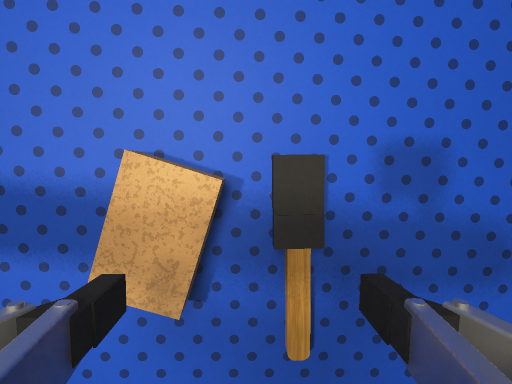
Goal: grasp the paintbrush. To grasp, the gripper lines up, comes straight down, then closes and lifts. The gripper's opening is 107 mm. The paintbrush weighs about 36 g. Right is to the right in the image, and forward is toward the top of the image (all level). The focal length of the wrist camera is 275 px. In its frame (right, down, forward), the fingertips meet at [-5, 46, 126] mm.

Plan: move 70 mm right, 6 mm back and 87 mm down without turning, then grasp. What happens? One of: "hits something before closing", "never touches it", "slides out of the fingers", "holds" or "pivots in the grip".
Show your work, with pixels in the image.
Open fingertips: [267, 247] and [402, 247]
Their height above the table: 7 mm
Way in: clear.
The fingers overlap it by 6 mm from their tips.
Width at the pads: 37 mm
Once gripped, the pads press on it head-on.
Weight: about 36 g
Center of mass: [297, 243], 1 mm horizontally from the middle of where it's gripped
The pads can hold that.
Answer: holds
